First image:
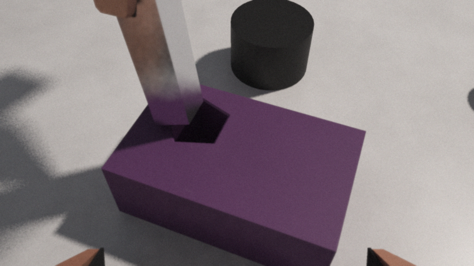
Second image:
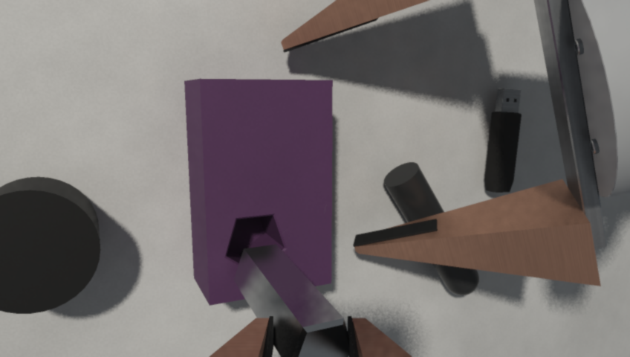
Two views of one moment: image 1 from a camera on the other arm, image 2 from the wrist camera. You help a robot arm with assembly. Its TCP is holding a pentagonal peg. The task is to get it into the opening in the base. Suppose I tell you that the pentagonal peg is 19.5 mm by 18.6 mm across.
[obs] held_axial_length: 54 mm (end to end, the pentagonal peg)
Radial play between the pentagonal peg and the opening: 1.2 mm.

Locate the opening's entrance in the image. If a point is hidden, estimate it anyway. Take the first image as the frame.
(197, 121)
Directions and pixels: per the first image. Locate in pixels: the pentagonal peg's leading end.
(176, 110)
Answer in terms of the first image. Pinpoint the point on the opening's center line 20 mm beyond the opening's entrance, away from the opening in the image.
(193, 81)
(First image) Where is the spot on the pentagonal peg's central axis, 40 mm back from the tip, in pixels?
(148, 15)
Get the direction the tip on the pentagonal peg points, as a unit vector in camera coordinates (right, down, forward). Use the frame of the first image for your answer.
[0.10, 0.66, 0.74]
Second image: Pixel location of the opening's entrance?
(256, 242)
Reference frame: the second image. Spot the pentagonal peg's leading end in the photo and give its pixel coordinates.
(258, 266)
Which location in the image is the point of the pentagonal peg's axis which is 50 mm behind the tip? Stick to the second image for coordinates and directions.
(317, 343)
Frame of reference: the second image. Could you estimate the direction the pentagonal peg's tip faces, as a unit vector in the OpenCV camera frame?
[-0.42, -0.27, 0.87]
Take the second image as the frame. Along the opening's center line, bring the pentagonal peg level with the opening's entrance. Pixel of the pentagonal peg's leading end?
(256, 264)
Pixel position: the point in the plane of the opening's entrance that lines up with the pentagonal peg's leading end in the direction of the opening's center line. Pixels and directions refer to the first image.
(177, 114)
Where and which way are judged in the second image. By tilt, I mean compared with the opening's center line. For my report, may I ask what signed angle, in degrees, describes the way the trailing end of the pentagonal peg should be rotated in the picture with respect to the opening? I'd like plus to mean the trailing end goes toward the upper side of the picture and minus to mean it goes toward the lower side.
+6°
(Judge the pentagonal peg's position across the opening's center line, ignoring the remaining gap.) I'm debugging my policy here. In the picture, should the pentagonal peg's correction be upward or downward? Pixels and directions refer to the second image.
Upward
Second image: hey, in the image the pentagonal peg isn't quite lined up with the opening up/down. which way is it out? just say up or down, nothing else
down
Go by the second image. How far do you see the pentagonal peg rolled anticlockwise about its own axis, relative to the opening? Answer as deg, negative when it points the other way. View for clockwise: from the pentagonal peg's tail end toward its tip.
0
